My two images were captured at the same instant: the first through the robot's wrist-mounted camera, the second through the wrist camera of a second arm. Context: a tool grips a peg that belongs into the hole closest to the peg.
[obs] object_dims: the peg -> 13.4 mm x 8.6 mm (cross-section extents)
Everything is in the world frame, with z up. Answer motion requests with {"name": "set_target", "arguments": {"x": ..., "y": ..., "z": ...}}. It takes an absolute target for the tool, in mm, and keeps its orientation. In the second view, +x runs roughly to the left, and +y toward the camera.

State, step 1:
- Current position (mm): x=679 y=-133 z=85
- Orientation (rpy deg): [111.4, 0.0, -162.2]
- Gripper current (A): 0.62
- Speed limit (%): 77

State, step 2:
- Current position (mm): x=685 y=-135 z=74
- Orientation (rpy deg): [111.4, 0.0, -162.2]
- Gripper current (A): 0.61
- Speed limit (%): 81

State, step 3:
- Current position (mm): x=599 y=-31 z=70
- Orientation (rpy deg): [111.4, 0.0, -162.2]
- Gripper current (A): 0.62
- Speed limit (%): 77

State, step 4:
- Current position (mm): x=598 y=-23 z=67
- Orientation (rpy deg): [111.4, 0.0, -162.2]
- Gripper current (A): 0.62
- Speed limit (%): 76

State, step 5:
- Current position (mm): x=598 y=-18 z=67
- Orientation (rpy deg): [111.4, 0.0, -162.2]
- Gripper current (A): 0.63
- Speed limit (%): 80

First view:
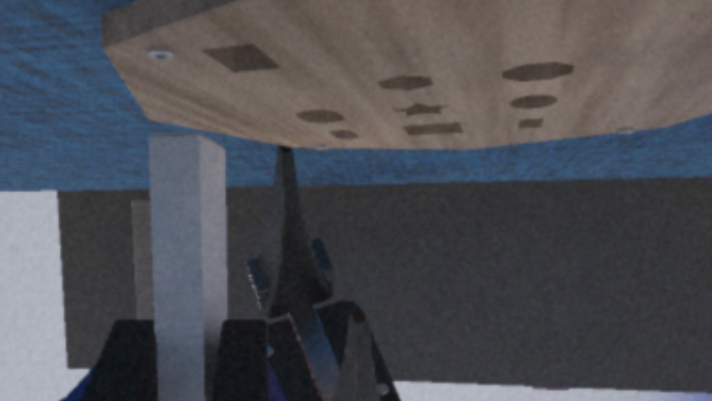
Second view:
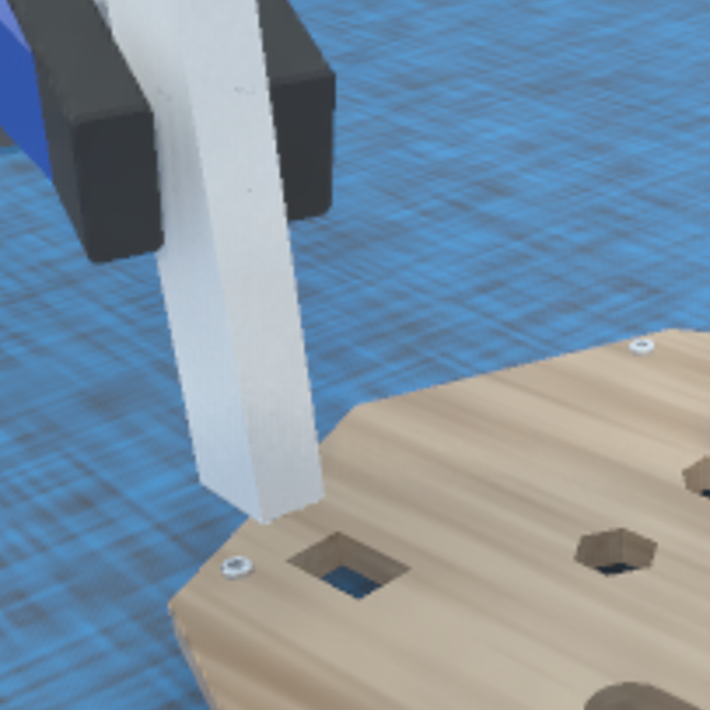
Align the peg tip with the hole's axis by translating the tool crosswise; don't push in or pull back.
{"name": "set_target", "arguments": {"x": 589, "y": -21, "z": 67}}
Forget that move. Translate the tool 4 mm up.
{"name": "set_target", "arguments": {"x": 598, "y": -18, "z": 71}}
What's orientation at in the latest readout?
[111.4, 0.0, -162.2]
